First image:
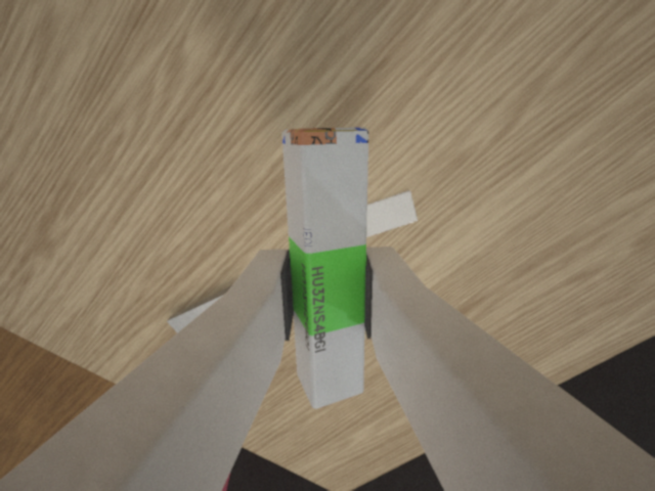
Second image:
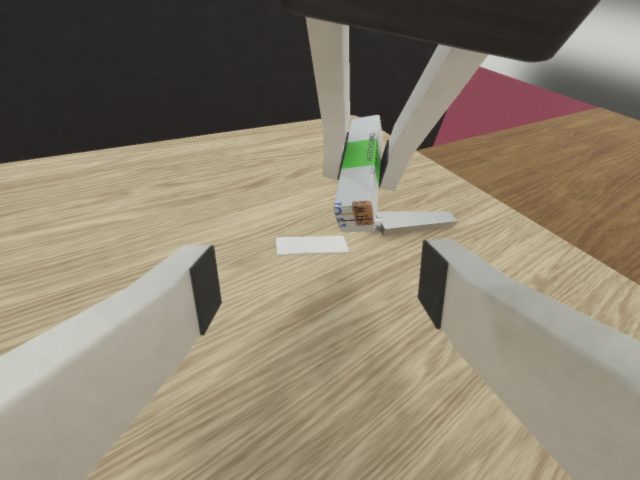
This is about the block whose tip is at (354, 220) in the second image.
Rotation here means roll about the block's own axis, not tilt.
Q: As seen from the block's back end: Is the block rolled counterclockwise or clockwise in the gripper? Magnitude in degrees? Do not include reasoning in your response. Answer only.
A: 22° clockwise
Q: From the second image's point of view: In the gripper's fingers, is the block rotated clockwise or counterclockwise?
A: counterclockwise
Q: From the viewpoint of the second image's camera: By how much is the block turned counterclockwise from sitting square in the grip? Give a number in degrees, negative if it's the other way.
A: 22
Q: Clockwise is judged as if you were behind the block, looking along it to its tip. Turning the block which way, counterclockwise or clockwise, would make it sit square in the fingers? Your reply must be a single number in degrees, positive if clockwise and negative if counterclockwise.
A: -22
